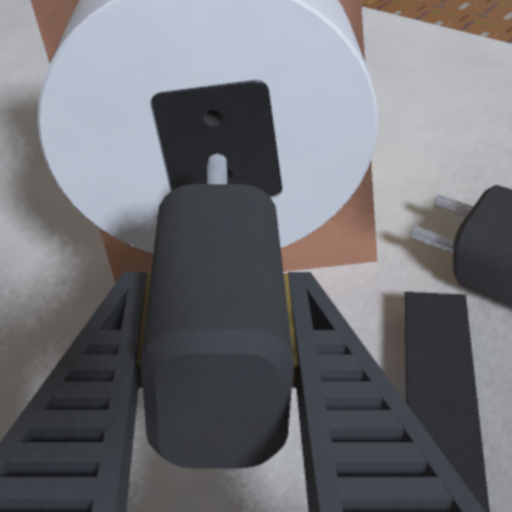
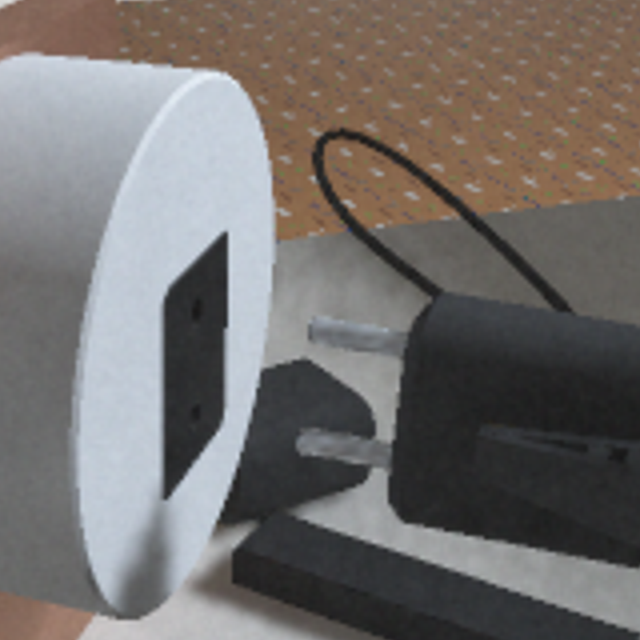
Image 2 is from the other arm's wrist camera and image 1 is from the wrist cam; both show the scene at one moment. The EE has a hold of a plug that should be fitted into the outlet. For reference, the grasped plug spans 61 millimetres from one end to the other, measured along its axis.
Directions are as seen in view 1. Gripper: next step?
Twist the plug 9° counterclockwise, as seen from its tail end. Then guide it straight in.
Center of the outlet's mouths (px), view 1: (218, 147)
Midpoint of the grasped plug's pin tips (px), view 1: (217, 191)
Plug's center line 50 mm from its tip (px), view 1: (217, 362)
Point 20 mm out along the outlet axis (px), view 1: (218, 194)
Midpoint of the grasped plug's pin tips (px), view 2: (305, 385)
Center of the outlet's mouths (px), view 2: (196, 365)
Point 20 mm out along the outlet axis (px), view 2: (311, 385)
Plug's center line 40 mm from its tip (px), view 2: (547, 429)
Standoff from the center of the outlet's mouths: 19 mm
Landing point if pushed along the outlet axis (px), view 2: (195, 365)
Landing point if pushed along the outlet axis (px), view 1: (217, 147)
